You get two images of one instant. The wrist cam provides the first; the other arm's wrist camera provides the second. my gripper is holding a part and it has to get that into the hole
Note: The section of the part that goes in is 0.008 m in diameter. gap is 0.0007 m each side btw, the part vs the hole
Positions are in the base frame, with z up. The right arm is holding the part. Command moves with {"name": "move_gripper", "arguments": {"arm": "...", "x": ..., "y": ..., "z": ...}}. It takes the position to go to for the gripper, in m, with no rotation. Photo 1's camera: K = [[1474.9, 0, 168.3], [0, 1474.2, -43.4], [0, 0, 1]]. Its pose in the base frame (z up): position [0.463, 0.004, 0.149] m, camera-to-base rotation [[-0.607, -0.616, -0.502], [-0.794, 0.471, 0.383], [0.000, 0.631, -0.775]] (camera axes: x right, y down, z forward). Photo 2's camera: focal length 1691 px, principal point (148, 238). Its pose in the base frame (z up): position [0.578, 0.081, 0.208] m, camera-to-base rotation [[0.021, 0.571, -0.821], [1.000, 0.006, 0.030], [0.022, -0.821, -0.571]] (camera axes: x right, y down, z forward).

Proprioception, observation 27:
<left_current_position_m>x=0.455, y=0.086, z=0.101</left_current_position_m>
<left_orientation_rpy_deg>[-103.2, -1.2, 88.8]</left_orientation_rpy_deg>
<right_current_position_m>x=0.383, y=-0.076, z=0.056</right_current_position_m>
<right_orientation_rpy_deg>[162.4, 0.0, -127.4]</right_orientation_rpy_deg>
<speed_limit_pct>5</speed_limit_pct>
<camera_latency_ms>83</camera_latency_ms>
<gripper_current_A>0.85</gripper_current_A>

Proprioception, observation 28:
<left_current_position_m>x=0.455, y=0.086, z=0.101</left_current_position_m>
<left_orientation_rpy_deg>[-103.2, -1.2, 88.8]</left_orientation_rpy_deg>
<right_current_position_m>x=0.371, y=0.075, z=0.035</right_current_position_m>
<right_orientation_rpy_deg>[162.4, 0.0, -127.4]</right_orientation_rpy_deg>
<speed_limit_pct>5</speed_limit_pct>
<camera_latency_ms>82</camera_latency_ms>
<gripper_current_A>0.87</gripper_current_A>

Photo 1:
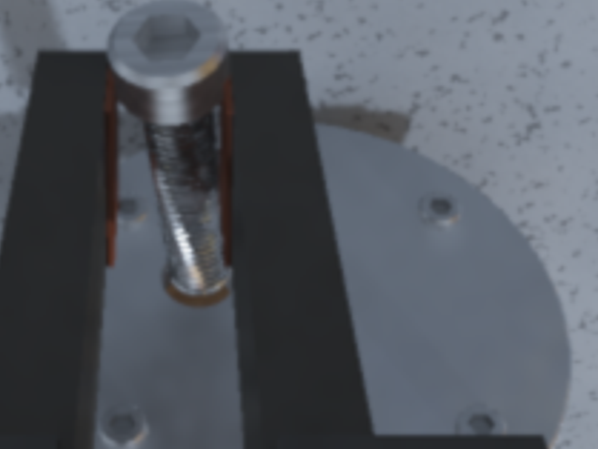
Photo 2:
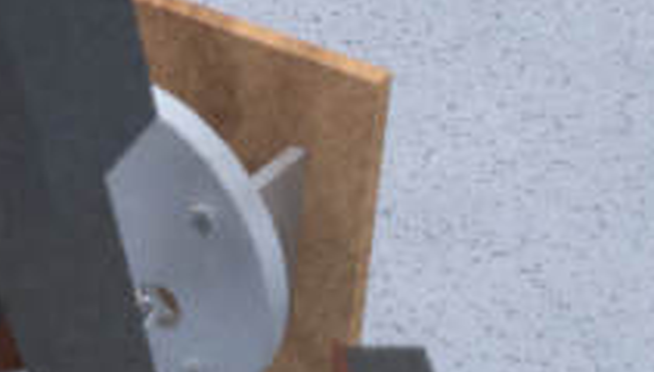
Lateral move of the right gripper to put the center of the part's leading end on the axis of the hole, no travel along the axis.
{"name": "move_gripper", "arguments": {"arm": "right", "x": 0.371, "y": 0.075, "z": 0.031}}
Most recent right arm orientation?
[162.4, 0.0, -127.4]
